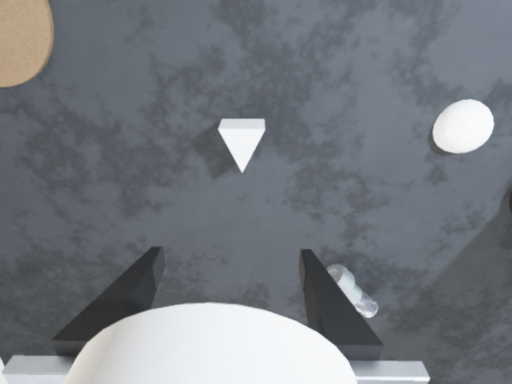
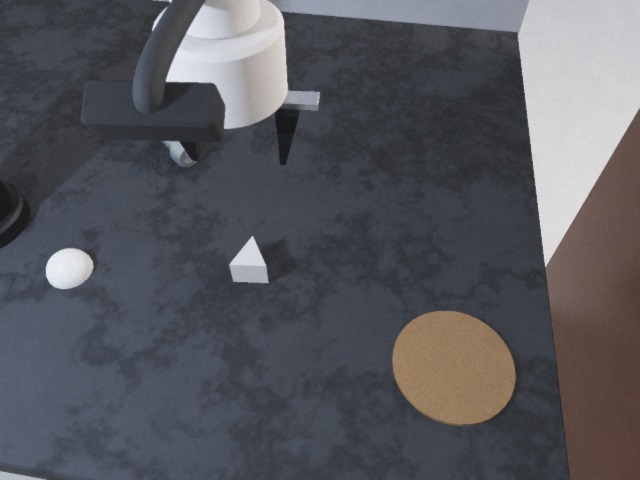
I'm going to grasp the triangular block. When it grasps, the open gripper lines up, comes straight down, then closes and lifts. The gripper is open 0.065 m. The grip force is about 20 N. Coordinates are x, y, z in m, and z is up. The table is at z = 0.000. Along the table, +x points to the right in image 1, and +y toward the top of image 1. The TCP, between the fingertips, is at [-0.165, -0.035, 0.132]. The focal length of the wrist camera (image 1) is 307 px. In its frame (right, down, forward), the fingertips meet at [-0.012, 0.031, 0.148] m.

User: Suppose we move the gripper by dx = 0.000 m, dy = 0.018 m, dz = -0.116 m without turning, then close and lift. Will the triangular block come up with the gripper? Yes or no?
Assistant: Yes

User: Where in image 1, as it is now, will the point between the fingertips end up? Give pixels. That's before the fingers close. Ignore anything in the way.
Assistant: [241, 142]

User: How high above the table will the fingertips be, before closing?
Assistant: 0.016 m
